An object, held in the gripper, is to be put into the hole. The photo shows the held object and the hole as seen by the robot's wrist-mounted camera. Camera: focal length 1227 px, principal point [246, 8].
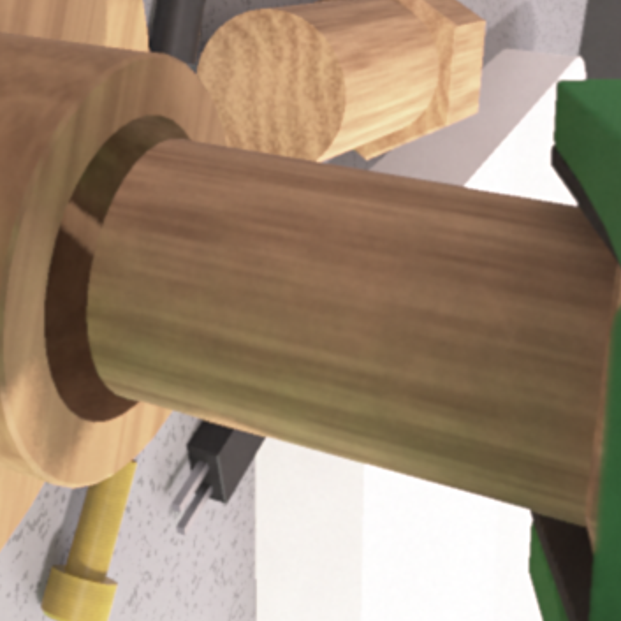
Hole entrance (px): [134, 266]
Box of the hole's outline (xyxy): [44, 115, 207, 422]
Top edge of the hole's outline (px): [168, 118]
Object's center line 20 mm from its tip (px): [356, 310]
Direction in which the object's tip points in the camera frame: [-0.89, -0.10, 0.44]
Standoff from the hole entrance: 2.1 mm
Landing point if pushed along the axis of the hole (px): [141, 262]
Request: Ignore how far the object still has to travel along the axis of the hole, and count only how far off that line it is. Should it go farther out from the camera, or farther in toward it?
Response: Farther in toward the camera, 1.1 mm.
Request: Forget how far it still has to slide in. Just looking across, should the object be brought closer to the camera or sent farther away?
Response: closer
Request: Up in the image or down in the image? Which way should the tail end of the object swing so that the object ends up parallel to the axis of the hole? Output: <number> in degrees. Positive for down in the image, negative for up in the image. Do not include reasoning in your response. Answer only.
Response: 0
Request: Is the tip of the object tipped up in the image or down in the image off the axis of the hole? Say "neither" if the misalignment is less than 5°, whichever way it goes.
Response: neither
